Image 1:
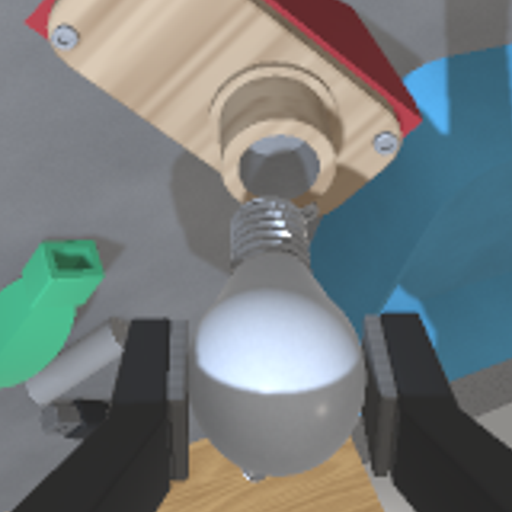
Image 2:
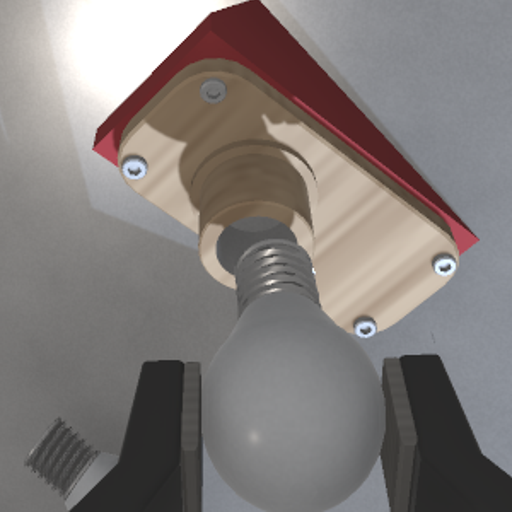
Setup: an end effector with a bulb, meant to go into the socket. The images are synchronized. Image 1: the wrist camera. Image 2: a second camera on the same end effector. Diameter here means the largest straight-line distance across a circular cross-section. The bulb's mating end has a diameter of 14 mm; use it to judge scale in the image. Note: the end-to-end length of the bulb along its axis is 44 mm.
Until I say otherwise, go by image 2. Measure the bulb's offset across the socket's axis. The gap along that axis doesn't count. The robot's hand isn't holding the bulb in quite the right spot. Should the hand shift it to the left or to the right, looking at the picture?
It should shift it to the left.
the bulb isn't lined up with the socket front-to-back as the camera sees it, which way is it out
forward, toward the camera
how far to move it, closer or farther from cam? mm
farther, 4 mm
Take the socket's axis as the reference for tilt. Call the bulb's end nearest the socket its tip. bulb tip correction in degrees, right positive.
1.9
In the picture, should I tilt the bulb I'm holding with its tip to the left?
No
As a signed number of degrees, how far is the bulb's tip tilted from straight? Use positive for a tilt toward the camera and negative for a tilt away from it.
-2.5°
